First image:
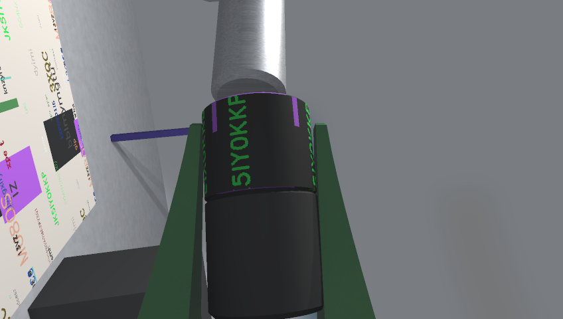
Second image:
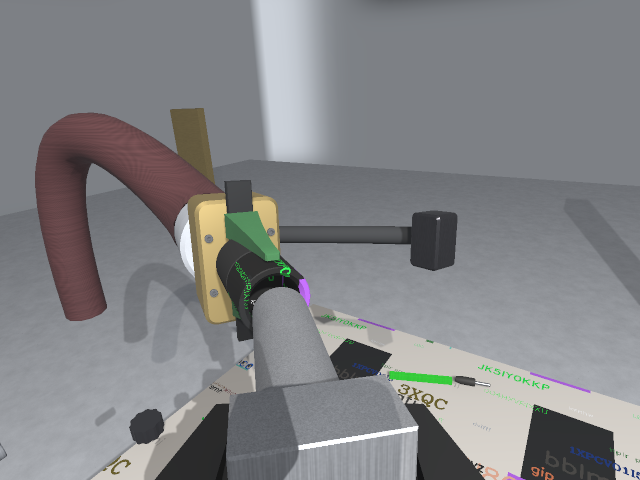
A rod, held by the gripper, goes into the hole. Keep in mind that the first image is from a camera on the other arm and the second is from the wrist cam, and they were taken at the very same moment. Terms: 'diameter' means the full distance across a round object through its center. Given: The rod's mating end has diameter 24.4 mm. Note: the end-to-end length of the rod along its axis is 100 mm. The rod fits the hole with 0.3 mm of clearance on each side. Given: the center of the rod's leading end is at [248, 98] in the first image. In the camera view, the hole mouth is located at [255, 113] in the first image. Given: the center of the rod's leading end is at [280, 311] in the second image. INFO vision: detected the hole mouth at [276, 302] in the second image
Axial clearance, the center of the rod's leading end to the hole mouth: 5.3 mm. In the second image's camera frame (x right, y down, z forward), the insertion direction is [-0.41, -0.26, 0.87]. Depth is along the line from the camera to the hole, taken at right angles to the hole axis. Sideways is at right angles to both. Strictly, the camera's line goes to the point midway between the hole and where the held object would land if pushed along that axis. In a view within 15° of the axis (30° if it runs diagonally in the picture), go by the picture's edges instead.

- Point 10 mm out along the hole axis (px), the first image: [253, 84]
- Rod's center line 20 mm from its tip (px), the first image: [250, 51]
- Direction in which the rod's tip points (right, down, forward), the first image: [0.01, 0.89, -0.46]
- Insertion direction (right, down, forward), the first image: [0.08, 0.97, -0.24]
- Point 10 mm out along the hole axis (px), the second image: [283, 312]
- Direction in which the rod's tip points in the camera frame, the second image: [-0.19, -0.21, 0.96]
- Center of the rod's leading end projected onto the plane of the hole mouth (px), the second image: [276, 306]
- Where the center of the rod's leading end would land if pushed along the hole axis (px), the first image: [249, 113]
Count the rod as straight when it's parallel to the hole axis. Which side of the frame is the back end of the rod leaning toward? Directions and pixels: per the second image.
Left
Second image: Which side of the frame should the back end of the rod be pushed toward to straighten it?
Right
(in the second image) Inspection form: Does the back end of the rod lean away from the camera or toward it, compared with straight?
The back end leans 11° toward the camera.
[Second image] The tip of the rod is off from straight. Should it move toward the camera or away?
toward
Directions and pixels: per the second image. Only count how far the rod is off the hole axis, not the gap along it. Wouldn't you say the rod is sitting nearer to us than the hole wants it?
No
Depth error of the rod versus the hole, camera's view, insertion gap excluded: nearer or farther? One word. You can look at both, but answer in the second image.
farther
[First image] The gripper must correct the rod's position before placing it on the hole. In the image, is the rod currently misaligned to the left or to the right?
To the left
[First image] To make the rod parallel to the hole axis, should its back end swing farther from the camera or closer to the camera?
Closer
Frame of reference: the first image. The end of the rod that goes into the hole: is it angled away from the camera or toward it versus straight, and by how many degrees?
Toward the camera, 13°
